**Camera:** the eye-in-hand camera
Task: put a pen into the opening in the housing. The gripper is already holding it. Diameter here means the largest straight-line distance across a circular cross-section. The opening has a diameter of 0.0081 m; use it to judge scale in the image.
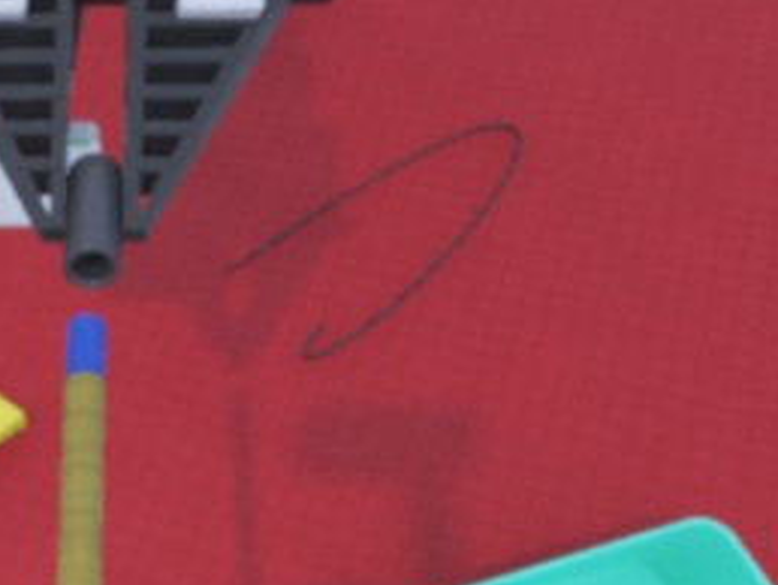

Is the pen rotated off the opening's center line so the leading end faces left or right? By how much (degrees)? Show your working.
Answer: Leading end at (86, 323)
50 mm back along its center line: (79, 553)
If it were straight, that would be at (79, 552)
The difference has a component of 0.0 px right
At about 5.63 px/mm, that's 0.0 / 5.63 = 0.0 mm
Its tail end leans asin(0.0 / 50) = 0° that way
Answer: 0 deg

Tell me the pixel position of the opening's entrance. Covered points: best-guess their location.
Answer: (91, 270)

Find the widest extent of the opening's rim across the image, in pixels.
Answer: 38 px

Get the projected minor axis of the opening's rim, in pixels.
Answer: 28 px

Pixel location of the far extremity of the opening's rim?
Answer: (91, 283)

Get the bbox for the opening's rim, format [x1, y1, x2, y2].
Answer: [72, 255, 110, 283]

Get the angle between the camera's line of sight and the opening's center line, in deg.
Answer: 47 deg

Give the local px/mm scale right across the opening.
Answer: 4.8

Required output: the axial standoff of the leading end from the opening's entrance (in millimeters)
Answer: 15.0 mm

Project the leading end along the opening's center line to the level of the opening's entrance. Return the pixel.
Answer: (88, 264)
